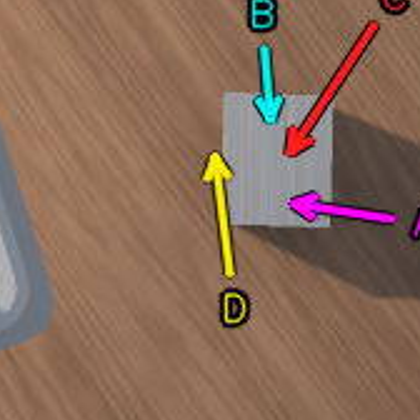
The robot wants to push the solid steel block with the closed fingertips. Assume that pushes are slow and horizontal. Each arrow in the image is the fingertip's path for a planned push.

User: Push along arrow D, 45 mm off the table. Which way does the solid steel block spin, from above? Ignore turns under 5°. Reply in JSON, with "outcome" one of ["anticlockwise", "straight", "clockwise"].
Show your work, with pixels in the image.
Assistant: The push goes from (229, 273) to (215, 156).
In the image, it goes mostly up.
The center of mass is at (273, 159).
The push's line passes left of the center of mass.
Pushing up, left of the center of mass, turns it clockwise.
Answer: {"outcome": "clockwise"}
